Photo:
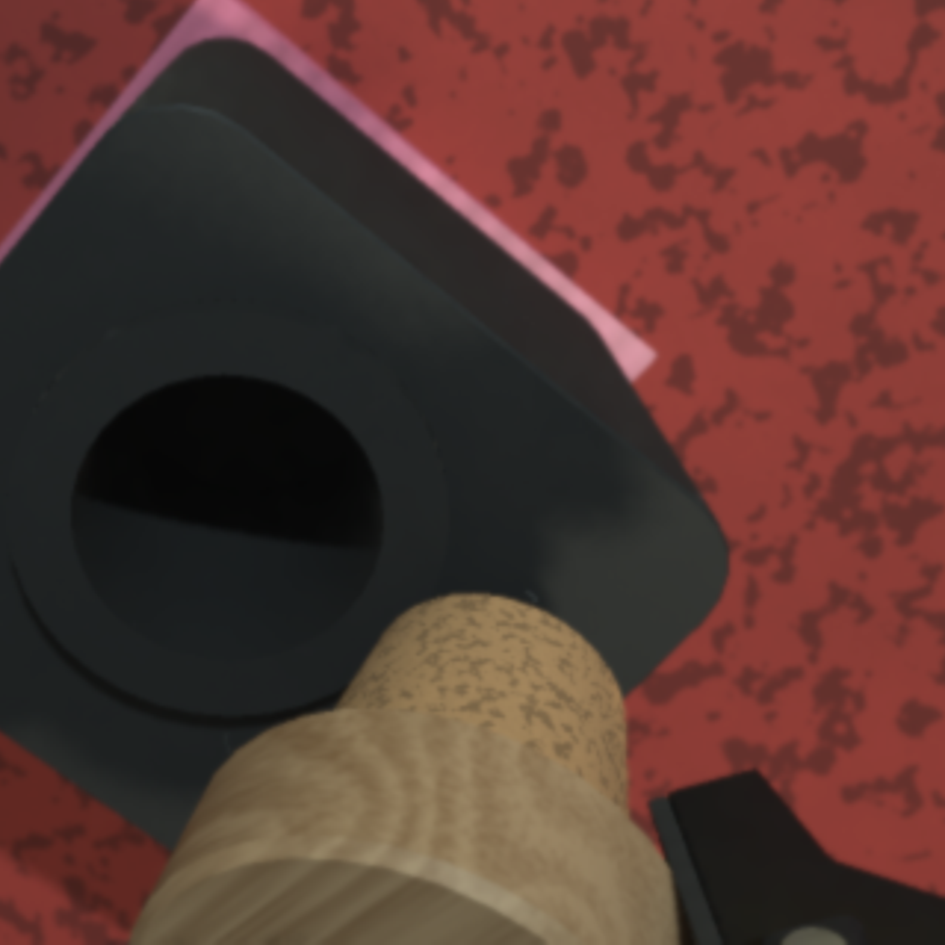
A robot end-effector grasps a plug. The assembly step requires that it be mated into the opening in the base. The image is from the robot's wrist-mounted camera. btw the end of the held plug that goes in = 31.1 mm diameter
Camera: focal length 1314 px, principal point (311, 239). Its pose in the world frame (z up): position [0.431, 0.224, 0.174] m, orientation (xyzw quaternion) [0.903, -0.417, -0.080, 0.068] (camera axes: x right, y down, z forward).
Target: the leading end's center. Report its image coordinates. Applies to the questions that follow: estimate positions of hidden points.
(493, 704)

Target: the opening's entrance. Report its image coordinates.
(227, 521)

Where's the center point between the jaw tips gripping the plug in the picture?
(402, 912)

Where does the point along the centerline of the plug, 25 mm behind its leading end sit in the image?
(439, 898)

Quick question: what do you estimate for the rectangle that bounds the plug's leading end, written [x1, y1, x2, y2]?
[369, 594, 624, 808]

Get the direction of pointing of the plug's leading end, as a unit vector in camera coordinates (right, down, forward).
[0.31, -0.35, 0.89]

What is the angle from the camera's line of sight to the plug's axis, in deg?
41°

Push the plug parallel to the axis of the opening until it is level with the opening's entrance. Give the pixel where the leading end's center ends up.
(488, 680)

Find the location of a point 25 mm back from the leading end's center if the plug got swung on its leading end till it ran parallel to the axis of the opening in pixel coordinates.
(530, 883)

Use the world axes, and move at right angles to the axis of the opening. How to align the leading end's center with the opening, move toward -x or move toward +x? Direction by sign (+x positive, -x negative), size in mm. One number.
-3.5

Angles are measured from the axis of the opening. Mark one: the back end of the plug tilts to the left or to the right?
left

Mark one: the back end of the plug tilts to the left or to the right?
left

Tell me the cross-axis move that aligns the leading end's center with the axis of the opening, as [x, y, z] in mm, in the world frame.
[-3.5, 32.2, 3.3]

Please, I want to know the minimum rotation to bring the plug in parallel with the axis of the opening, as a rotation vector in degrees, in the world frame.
[9, 16, 2]

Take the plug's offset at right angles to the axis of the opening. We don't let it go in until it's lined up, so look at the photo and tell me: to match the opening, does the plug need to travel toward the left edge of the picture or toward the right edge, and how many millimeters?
Toward the left edge, 26.1 mm

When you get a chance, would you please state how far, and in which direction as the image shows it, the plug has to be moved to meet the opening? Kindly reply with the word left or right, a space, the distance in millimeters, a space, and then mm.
left 26.1 mm

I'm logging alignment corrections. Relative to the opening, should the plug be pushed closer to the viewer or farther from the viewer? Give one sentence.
It should be pushed closer to the viewer.

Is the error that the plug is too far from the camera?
Yes

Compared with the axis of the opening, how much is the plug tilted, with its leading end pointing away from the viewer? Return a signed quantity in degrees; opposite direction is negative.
-6

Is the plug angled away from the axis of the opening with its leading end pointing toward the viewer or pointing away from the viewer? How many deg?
toward, 6°

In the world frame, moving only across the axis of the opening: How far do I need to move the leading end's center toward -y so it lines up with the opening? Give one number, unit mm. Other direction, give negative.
-32.2
